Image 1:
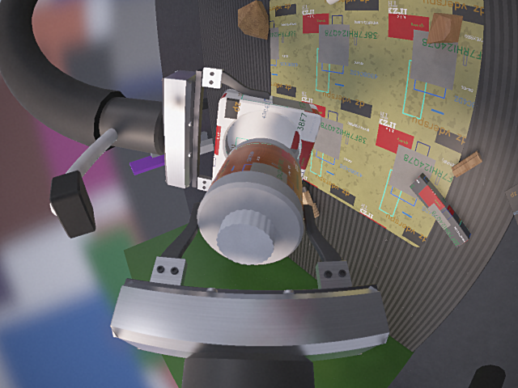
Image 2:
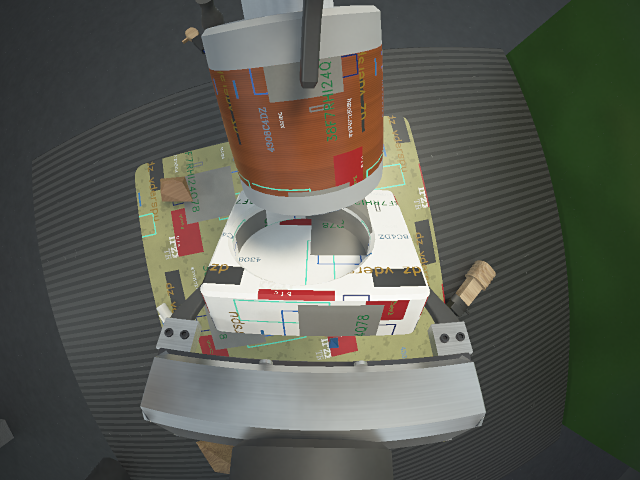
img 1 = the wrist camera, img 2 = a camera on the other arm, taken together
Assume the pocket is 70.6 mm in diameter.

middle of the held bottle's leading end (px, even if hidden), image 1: (262, 173)
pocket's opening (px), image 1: (263, 148)
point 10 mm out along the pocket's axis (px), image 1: (262, 153)
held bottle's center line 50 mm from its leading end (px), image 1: (253, 210)
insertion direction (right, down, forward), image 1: [0.05, -0.63, 0.78]
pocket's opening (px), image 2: (301, 230)
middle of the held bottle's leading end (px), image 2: (312, 173)
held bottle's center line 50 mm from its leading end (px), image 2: (296, 63)
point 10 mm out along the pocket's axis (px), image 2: (300, 214)
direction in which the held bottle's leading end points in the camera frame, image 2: [0.11, 0.73, 0.68]
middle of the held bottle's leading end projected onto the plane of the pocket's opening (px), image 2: (312, 229)
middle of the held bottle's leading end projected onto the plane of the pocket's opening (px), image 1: (263, 153)

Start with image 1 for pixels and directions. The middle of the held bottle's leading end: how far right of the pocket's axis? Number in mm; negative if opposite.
+1

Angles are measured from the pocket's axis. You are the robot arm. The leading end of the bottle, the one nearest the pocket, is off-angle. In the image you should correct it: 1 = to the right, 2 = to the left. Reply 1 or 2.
2

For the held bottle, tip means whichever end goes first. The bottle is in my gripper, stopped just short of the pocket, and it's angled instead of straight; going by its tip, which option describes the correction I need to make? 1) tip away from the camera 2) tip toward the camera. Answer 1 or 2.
2

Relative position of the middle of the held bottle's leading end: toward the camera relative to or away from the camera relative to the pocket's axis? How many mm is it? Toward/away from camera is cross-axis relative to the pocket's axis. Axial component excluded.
away, 6 mm

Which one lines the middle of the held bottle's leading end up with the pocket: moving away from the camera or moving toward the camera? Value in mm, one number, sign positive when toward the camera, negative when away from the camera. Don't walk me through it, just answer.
+6

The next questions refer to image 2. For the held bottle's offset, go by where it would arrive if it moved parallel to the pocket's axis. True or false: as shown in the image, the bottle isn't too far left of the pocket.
True

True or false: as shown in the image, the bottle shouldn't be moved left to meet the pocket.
False
